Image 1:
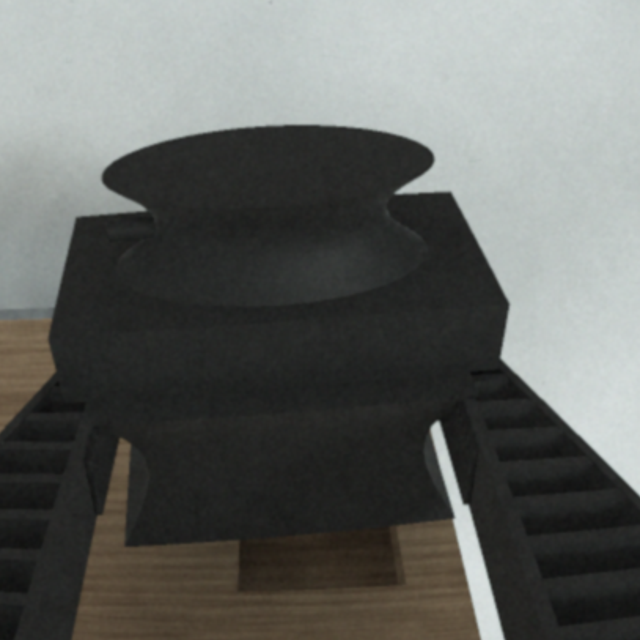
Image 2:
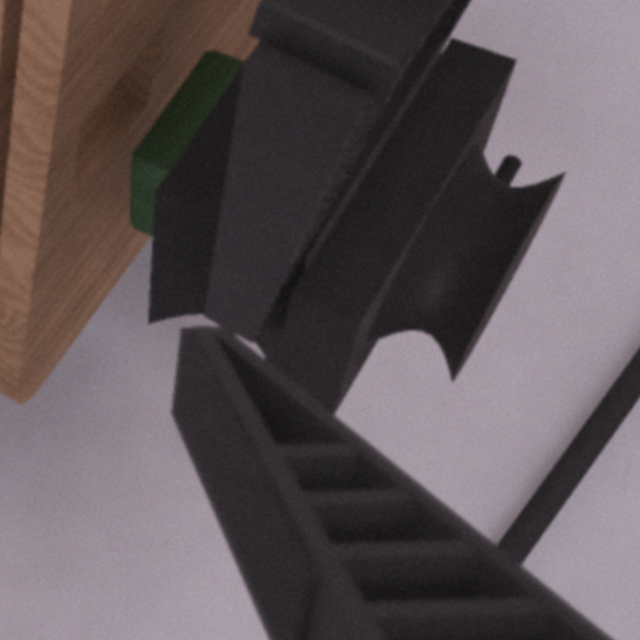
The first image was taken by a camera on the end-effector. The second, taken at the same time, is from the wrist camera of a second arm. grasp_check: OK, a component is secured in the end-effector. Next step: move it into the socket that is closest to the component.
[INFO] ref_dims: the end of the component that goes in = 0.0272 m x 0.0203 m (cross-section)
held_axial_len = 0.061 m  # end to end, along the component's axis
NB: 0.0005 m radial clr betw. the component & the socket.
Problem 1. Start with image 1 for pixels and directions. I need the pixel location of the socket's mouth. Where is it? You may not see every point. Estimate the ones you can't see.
(317, 542)
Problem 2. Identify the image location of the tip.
(282, 483)
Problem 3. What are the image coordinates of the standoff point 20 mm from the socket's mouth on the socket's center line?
(318, 456)
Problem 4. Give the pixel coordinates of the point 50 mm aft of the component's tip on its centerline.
(271, 233)
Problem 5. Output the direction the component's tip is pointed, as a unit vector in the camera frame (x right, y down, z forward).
[0.03, 0.80, 0.60]
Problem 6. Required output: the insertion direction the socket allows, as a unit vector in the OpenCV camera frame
[0.02, 0.85, 0.53]
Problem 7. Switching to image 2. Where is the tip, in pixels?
(166, 138)
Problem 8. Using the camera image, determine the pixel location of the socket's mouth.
(116, 114)
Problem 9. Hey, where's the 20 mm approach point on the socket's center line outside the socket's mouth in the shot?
(220, 164)
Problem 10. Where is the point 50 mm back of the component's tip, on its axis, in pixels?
(444, 249)
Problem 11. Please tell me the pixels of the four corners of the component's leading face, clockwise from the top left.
(204, 51), (198, 122), (129, 221), (131, 154)
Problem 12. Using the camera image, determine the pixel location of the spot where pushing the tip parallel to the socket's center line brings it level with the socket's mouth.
(128, 119)
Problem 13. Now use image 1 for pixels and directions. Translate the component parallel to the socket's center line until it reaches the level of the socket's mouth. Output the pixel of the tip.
(283, 514)
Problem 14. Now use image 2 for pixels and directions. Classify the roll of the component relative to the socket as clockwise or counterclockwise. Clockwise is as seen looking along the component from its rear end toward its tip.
counterclockwise
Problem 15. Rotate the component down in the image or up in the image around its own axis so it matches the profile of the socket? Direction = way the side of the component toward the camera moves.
up
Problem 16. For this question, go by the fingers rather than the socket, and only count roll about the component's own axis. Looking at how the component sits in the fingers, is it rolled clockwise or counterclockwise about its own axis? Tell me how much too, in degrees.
counterclockwise, 3.7°
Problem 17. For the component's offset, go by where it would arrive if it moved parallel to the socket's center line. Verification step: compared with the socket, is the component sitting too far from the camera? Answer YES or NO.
YES
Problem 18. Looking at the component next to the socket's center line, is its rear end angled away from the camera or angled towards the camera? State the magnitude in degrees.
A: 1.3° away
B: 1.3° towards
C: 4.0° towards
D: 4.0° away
C
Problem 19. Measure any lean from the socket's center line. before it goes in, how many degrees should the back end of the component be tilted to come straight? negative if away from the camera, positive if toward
-4.0°
